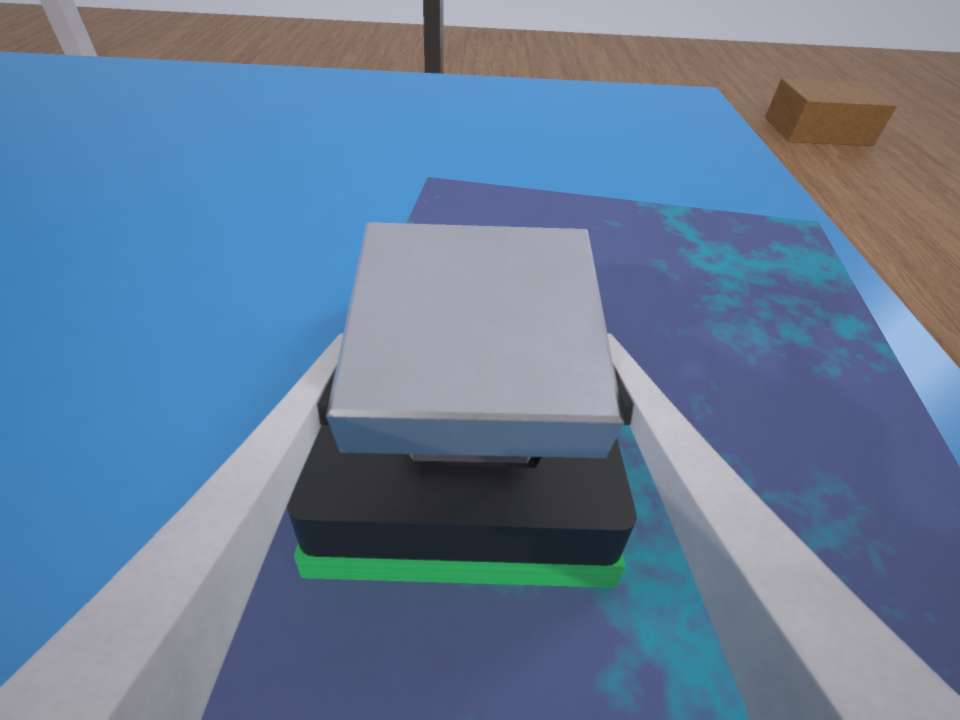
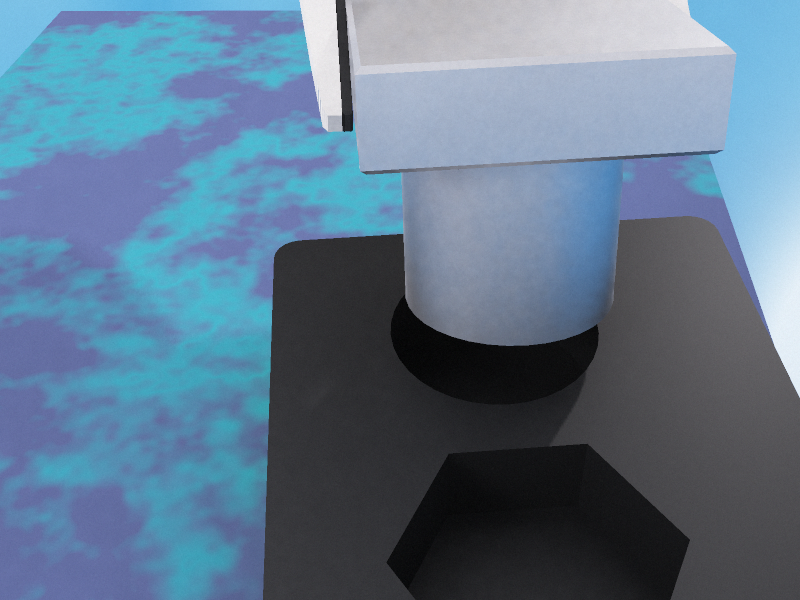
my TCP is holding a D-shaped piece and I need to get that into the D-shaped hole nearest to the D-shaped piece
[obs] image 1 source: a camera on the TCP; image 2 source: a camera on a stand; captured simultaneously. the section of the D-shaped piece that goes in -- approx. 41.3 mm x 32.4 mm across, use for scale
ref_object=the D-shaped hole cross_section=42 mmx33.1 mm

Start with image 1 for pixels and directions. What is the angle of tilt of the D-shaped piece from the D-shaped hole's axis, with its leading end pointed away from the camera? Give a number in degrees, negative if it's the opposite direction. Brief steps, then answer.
If it were straight, the D-shaped piece would be seen about 42° from end-on
It's seen about 29° from end-on
Its rear end leans 42 - 29 = 13° toward the camera, so its leading end points away from the camera
Answer: 13

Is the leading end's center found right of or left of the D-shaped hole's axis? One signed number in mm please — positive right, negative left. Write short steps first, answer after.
Leading end at (470,426), D-shaped hole at (479,436)
Gap along the axis ≈ 7.2 mm
Pushed straight in, it lands at (469,442)
Its miss has a component of 9.1 px left
Scale that way ≈ 3.11 px/mm
Offset = 9.1 / 3.11 = 2.9 mm
Answer: -2.9

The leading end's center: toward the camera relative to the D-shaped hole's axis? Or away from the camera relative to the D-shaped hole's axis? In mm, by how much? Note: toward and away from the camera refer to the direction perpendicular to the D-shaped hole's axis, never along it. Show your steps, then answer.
Image 1: leading end at (470,426), D-shaped hole at (479,436)
Image 2: leading end at (508,291), D-shaped hole at (493,327)
Let g be the gap along the axis, d the offset away from image 1's camera, and s the offset to the right in image 1
s ≈ -2.9 mm
In image 1 it looks 2.6 mm out along the axis: 0.66 g + 0.75 d + 0.01 s = 2.6
In image 2 it looks 7.3 mm out along the axis: 0.73 g - 0.68 d - 0.09 s = 7.3
Solving: g = 7.1 mm, d = -2.7 mm
Answer: toward, 2.7 mm

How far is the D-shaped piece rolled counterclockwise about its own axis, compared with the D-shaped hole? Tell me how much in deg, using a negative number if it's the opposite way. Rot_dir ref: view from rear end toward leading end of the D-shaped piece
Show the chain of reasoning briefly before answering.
Across its leading end, its midline runs from (404,425) to (536,428)
Matched to the D-shaped hole, that would run from (404,424) to (536,429)
So it's rolled about 1° counterclockwise
Answer: 1
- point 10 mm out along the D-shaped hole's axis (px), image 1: (480,414)
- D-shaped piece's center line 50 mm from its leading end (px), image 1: (476,321)
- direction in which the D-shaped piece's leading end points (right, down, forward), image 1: [-0.03, 0.60, 0.80]
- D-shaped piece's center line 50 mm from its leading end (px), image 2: (513,42)
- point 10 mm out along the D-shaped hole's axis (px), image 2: (495,290)
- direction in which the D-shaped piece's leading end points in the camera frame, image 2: [0.03, 0.87, 0.49]
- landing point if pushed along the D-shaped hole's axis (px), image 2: (506,317)

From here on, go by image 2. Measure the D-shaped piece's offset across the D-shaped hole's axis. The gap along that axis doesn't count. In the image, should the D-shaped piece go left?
Yes
